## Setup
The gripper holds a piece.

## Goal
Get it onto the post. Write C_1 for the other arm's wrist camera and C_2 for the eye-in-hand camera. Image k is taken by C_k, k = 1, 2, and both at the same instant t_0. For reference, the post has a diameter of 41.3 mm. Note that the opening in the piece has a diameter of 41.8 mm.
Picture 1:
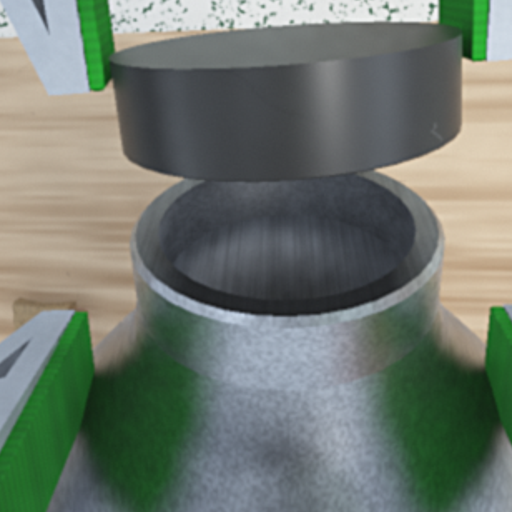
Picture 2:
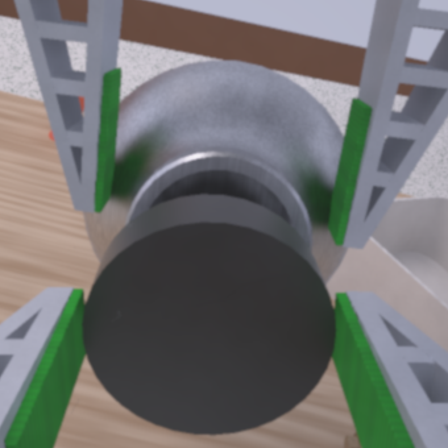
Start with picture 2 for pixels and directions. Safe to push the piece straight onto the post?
No. Swing the piece's tail end 2° to the left and 10° toward the viewer, pivoting on its leading end. Shift the piece 1.4 mm to the right and 7.7 mm toward the viewer. Then slide it straight on.
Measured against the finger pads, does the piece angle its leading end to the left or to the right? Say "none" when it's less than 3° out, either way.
none
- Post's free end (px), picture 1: [286, 220]
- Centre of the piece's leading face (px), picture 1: [290, 129]
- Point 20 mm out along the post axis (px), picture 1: [284, 76]
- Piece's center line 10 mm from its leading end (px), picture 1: [285, 56]
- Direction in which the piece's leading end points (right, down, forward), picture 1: [0.08, 0.96, 0.29]
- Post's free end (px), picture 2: [217, 246]
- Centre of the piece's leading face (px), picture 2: [207, 298]
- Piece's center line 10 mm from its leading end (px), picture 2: [208, 329]
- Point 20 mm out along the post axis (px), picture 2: [216, 282]
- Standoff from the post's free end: 9.7 mm
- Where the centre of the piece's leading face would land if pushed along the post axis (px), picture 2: [209, 279]
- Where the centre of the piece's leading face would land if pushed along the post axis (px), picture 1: [291, 192]
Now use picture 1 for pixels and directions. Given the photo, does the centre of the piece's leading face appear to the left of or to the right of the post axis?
Right
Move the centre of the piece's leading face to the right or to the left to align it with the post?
Left
